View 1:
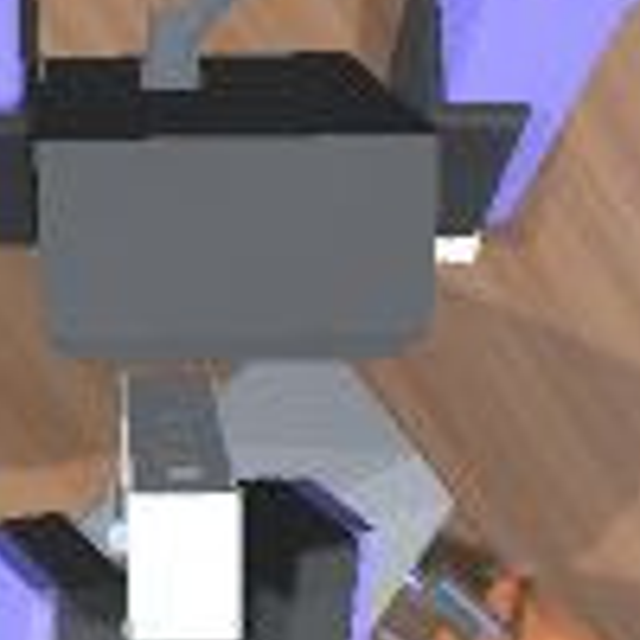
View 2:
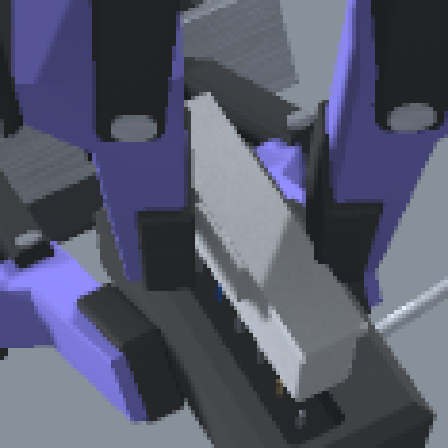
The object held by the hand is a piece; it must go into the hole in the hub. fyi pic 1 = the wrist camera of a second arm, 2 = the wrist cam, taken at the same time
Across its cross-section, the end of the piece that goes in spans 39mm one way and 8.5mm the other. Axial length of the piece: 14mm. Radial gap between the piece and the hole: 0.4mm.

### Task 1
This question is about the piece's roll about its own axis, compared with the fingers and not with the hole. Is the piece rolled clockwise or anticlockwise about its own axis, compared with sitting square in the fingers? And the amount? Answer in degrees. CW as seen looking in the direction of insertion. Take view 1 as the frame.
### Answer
26.1° anticlockwise
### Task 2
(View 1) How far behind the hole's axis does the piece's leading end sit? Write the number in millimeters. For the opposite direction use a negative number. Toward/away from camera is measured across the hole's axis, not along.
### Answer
-0.3
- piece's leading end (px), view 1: [174, 427]
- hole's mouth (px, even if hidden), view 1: [172, 286]
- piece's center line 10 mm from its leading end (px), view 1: [175, 540]
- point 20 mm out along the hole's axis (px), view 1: [174, 518]
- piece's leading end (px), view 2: [251, 279]
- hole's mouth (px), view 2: [250, 327]
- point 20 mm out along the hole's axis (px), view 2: [254, 247]
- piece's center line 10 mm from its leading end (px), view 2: [253, 237]
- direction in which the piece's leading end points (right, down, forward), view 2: [-0.01, 0.36, 0.93]
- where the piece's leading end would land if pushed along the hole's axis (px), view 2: [249, 325]
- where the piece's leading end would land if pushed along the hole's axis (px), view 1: [173, 286]
